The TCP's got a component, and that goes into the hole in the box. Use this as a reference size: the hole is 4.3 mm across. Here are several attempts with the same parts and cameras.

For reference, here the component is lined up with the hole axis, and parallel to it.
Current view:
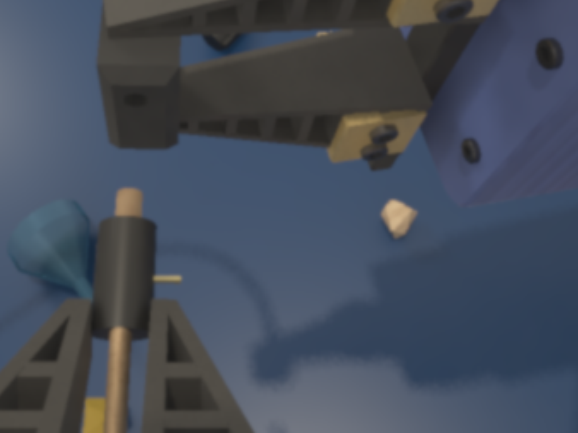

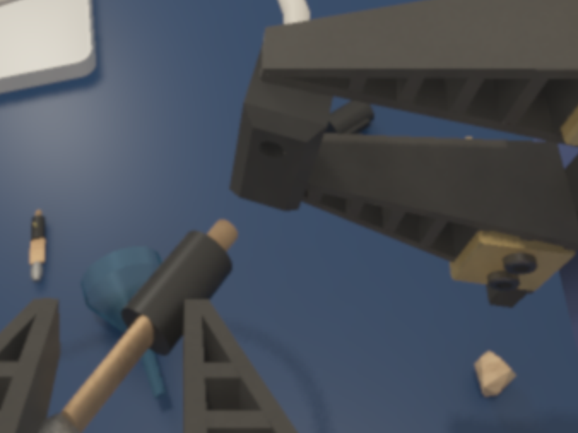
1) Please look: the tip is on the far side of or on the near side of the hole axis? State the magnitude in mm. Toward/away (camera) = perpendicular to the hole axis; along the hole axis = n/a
far side, 3.9 mm
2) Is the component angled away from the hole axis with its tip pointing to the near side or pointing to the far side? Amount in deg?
far side, 6.2°
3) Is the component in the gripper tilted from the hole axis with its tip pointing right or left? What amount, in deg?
right, 19.7°
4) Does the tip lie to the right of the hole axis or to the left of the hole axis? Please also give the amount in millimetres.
left, 3.1 mm
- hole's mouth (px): (271, 149)

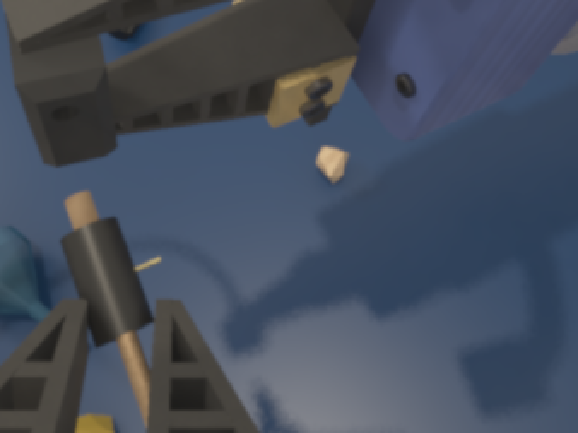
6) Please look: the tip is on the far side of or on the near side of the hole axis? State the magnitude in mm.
far side, 2.9 mm
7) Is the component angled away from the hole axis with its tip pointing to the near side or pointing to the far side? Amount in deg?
near side, 8.8°
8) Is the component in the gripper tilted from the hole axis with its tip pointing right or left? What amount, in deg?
left, 9.5°
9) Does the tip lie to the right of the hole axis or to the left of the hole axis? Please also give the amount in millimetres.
left, 0.3 mm
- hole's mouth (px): (65, 113)

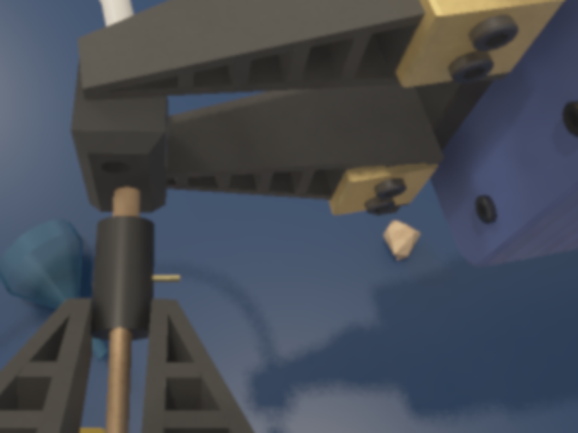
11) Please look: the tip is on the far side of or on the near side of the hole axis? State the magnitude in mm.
far side, 3.9 mm
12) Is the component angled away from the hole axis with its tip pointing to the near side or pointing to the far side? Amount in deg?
near side, 0.5°
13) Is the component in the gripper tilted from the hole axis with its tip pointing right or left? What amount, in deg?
left, 1.2°
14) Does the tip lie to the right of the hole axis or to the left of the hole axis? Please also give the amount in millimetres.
right, 1.9 mm
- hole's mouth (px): (115, 167)
